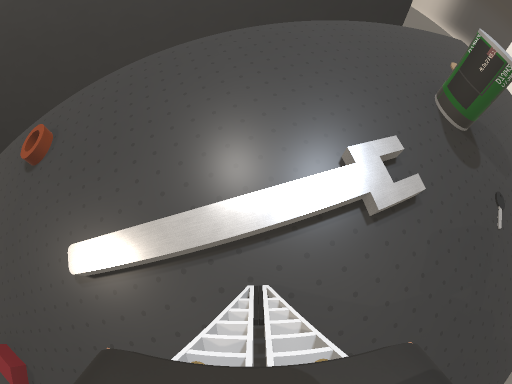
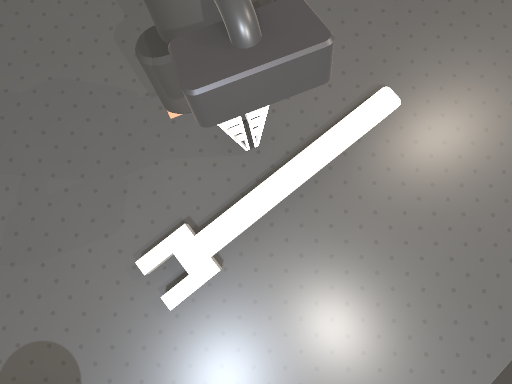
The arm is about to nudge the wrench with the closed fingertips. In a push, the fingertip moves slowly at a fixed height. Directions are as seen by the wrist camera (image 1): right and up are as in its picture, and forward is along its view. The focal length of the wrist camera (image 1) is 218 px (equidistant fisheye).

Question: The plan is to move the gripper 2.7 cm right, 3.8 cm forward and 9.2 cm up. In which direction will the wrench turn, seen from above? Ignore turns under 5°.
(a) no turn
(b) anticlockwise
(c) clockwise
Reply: b

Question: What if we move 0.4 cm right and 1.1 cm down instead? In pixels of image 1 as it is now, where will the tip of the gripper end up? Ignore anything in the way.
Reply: (264, 303)
